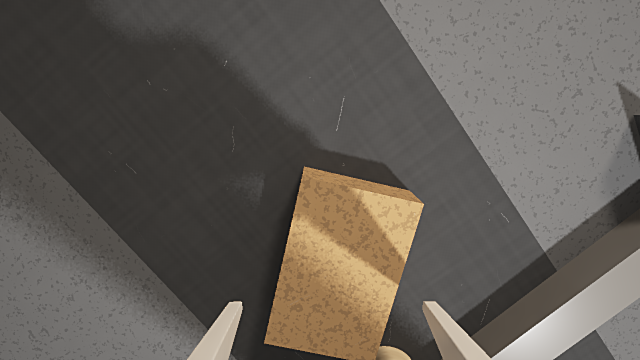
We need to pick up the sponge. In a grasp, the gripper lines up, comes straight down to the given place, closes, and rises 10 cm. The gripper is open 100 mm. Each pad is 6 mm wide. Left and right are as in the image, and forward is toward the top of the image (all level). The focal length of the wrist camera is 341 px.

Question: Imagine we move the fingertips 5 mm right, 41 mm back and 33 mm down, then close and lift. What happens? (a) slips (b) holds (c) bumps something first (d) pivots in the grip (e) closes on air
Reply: a

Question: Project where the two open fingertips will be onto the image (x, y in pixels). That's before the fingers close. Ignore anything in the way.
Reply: (263, 332) and (411, 331)

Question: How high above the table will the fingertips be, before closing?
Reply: 6 mm

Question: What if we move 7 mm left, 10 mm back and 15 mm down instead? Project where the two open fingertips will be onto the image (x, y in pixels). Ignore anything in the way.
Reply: (236, 306) and (402, 306)

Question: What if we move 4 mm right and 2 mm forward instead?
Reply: (249, 301) and (429, 301)

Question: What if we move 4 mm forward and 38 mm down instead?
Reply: (254, 266) and (405, 266)

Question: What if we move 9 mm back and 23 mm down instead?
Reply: (250, 296) and (410, 296)
